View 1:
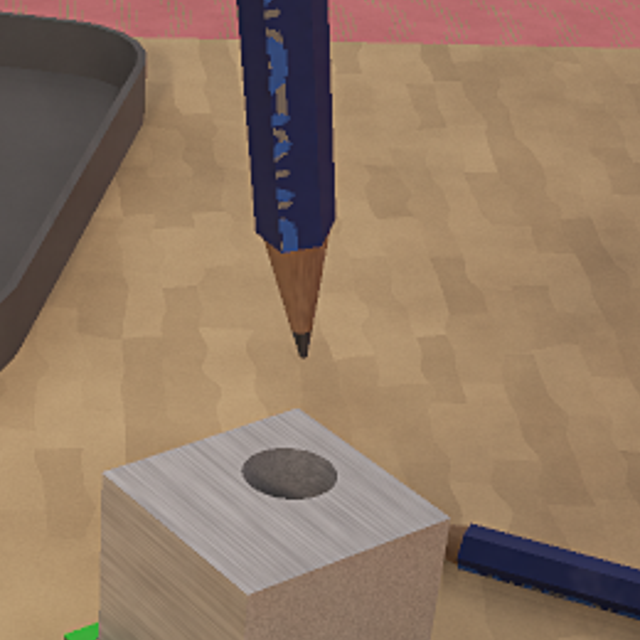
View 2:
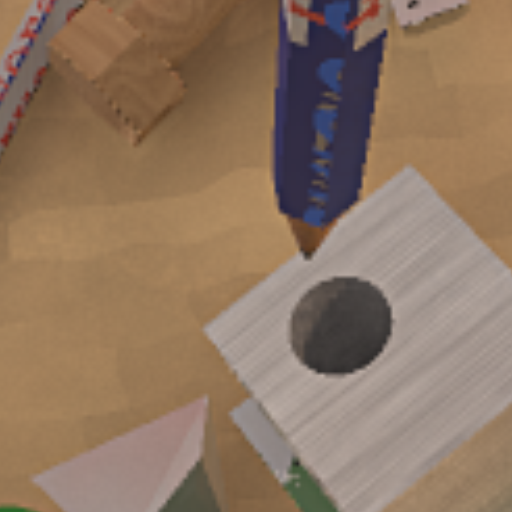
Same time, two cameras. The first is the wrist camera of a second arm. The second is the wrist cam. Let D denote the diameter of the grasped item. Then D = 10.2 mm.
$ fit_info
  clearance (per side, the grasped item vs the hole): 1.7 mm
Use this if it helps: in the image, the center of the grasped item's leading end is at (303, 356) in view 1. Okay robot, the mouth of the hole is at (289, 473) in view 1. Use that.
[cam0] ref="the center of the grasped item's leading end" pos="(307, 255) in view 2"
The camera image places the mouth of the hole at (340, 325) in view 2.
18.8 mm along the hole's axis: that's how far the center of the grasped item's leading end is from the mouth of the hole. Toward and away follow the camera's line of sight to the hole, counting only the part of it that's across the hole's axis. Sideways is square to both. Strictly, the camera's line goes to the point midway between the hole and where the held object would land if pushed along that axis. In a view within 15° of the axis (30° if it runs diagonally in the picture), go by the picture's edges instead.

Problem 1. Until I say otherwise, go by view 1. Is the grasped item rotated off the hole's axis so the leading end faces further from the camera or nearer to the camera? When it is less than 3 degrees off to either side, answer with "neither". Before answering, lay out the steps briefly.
If it were straight, the grasped item would be seen about 62° from end-on
It's seen about 45° from end-on
Its back end leans 62 - 45 = 17° nearer to the camera, so its leading end points further from the camera
Answer: further
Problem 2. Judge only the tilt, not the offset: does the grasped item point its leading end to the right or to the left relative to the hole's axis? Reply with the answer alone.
right
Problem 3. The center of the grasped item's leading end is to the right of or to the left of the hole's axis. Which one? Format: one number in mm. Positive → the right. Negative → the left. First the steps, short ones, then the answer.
Leading end at (303, 356), hole at (289, 473)
Gap along the axis ≈ 18.8 mm
Pushed straight in, it lands at (291, 476)
Its miss has a component of 2.3 px to the right
Scale that way ≈ 7.07 px/mm
Offset = 2.3 / 7.07 = 0.3 mm
Answer: +0.3
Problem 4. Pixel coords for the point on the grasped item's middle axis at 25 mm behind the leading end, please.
(294, 210)
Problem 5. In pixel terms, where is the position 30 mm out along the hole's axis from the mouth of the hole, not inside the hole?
(308, 275)
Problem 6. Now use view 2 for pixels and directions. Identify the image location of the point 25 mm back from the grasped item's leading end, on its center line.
(315, 176)
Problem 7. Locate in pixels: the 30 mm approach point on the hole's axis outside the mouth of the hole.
(276, 213)
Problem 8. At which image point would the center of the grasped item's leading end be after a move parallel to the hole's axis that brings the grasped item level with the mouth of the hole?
(345, 322)
